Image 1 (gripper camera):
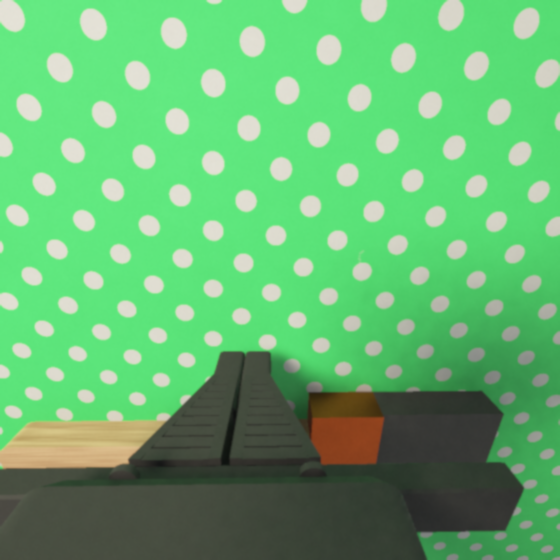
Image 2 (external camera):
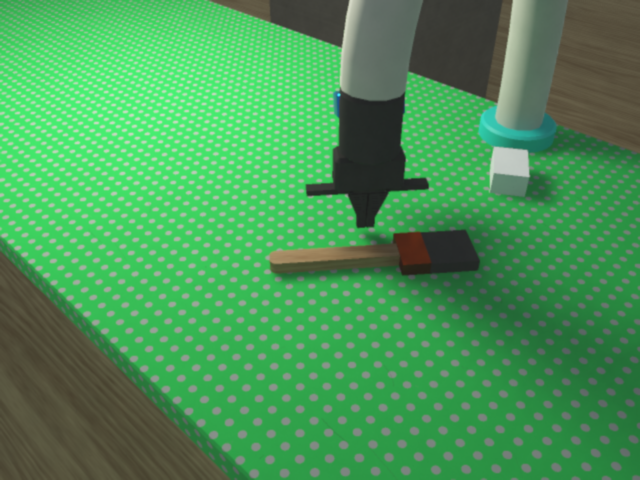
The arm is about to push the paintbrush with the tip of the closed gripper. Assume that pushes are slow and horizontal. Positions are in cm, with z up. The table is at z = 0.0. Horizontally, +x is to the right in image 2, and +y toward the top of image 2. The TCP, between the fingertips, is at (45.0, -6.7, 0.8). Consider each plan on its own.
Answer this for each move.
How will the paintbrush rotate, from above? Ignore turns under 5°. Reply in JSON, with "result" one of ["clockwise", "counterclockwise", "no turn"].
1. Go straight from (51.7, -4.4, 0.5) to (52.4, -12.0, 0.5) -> {"result": "clockwise"}
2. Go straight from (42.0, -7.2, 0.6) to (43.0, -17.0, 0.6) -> {"result": "counterclockwise"}
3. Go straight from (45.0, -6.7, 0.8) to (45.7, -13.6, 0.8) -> {"result": "counterclockwise"}
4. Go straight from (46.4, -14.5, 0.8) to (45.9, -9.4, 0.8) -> {"result": "clockwise"}
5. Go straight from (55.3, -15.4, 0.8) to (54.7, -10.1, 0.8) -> {"result": "counterclockwise"}
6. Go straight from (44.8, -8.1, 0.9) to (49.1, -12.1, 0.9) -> {"result": "no turn"}
